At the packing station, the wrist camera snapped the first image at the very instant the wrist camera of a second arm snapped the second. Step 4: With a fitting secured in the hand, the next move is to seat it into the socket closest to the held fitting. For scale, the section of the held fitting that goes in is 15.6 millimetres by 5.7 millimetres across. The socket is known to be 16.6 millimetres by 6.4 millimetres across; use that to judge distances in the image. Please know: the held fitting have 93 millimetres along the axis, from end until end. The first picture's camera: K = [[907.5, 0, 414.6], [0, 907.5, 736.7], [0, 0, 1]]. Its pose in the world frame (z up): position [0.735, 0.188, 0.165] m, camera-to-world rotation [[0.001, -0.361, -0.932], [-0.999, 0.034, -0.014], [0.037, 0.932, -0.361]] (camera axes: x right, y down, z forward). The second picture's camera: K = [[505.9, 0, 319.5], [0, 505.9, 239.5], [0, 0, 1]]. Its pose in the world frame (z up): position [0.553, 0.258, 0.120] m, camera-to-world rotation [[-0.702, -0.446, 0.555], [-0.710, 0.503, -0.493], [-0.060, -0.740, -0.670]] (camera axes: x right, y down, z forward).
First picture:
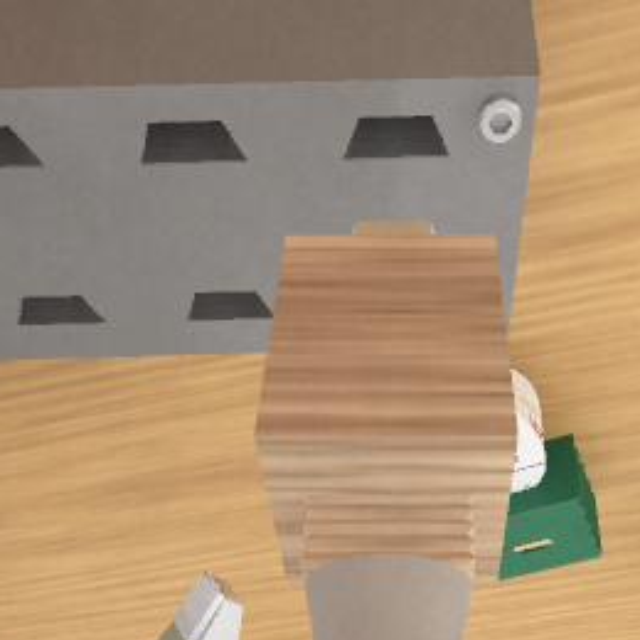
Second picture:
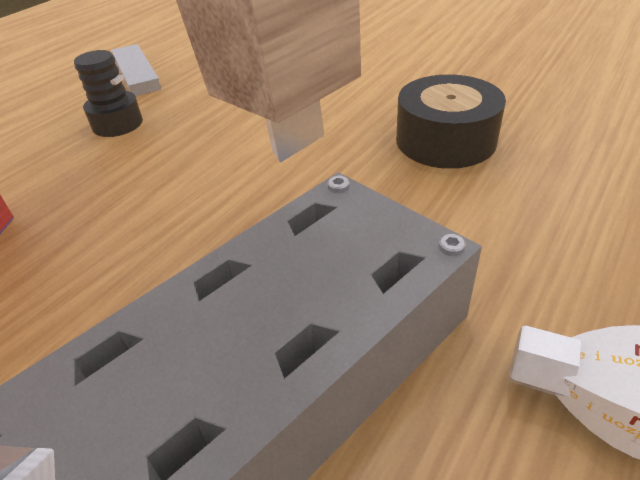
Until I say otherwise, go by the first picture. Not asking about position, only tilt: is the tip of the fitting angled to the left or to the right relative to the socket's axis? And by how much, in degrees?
2 deg right
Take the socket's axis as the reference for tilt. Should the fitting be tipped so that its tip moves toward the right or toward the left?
Its tip should move toward the left.
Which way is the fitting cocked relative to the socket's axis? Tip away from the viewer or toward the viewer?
away
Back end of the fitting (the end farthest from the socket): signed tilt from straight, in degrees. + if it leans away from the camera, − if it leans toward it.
-4°
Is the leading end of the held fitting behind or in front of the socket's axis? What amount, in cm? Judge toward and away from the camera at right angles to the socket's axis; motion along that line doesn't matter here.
0.16 cm in front
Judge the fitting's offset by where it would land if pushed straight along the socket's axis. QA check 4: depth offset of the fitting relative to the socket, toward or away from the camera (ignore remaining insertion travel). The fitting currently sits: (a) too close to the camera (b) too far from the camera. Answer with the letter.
a
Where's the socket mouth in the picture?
x=396, y=138
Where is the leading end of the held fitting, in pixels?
x=393, y=238
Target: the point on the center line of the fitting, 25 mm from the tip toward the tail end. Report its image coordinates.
x=391, y=367
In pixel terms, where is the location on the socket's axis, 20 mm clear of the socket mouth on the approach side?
x=399, y=233
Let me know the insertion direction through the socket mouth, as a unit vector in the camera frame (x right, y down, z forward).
[-0.04, -0.93, 0.36]
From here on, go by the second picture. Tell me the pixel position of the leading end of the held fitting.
x=295, y=146
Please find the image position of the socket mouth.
x=308, y=216
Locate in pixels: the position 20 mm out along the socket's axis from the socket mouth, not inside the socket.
x=303, y=156
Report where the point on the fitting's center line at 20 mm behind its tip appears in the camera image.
x=281, y=70
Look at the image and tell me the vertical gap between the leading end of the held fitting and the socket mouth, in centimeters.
2.28
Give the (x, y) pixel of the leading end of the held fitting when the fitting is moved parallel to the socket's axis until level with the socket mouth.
x=302, y=215
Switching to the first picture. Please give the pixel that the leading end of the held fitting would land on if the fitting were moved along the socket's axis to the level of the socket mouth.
x=389, y=128
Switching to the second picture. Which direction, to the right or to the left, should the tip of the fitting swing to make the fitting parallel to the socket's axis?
left
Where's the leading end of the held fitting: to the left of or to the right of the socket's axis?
left
